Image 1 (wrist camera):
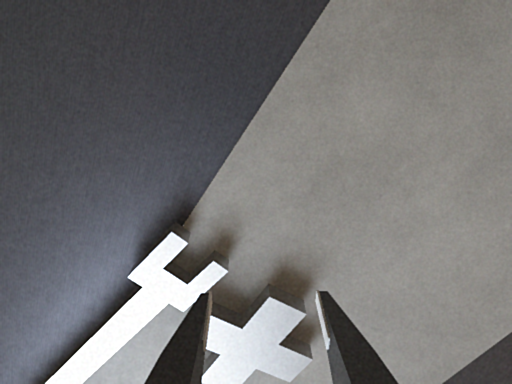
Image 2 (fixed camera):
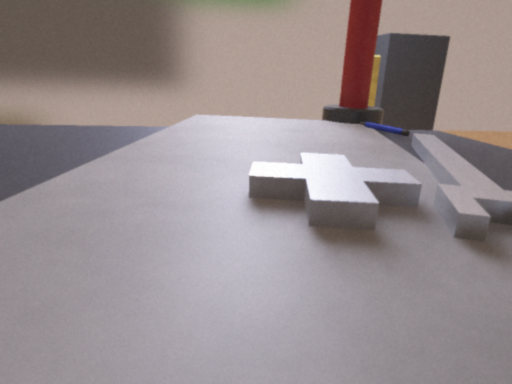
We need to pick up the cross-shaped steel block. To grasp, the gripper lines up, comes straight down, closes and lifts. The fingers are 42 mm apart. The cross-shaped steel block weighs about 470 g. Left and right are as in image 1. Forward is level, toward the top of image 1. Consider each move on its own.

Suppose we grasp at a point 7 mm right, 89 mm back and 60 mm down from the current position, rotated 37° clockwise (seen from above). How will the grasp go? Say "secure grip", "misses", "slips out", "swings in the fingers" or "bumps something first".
misses

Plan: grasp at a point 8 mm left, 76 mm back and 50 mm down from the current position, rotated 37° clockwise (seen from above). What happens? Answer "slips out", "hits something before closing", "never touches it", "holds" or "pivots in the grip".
never touches it
